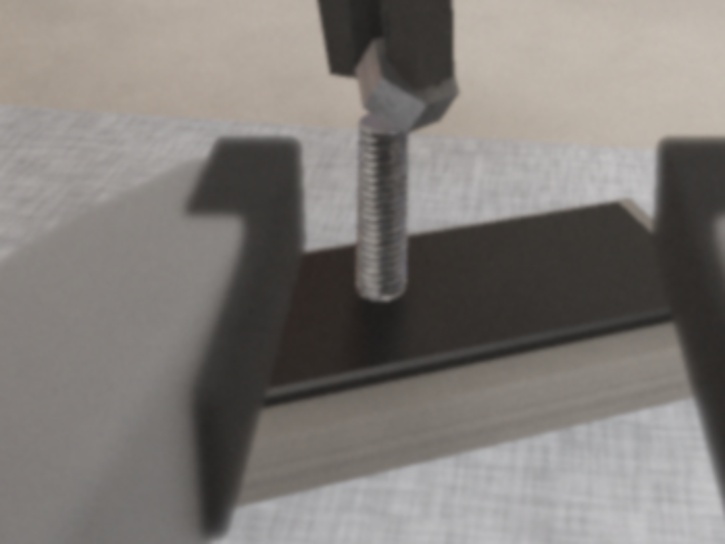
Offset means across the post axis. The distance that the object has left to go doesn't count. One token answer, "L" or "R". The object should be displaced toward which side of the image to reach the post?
L
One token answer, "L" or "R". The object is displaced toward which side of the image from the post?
R
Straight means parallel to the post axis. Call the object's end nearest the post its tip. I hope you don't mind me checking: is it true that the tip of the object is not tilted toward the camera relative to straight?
Yes
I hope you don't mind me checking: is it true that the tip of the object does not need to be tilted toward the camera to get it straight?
No
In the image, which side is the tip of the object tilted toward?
Left
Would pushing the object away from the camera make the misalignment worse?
No
